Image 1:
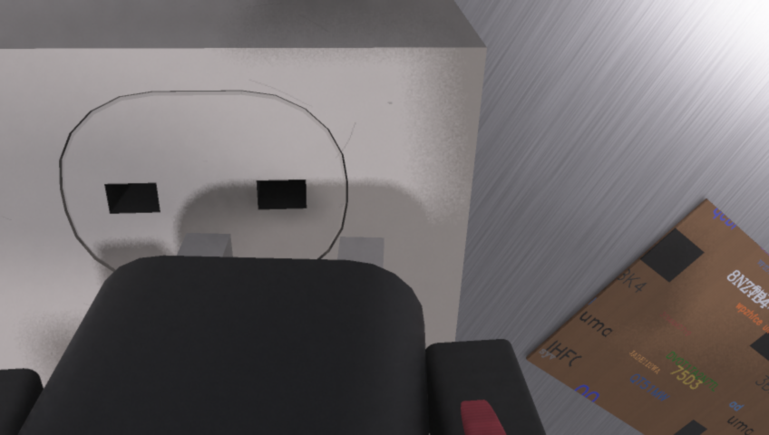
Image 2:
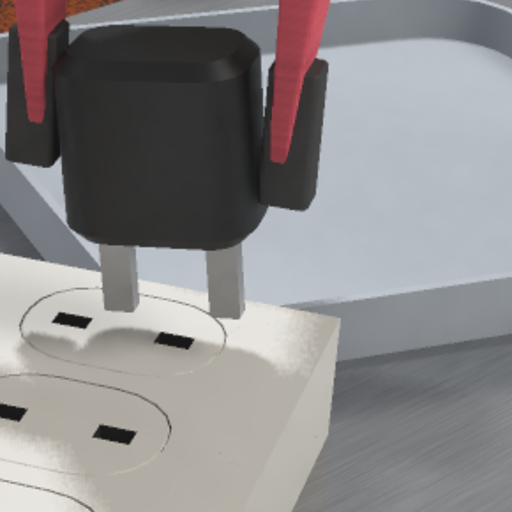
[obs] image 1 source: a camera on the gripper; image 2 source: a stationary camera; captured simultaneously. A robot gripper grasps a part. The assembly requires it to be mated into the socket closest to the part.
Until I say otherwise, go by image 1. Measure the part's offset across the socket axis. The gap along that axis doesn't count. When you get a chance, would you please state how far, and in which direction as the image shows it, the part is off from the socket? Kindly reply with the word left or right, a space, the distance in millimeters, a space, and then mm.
right 11.9 mm
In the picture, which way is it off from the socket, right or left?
right
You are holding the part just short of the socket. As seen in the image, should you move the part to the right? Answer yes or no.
No
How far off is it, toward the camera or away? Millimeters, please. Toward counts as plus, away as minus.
-2.1 mm
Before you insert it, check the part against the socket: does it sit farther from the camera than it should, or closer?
Farther
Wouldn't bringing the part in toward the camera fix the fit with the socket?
Yes
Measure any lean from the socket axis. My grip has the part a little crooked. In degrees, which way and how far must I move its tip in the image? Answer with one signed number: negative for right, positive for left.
7°
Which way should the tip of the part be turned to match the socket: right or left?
Left
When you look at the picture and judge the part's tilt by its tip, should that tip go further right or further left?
The tip should go further left.
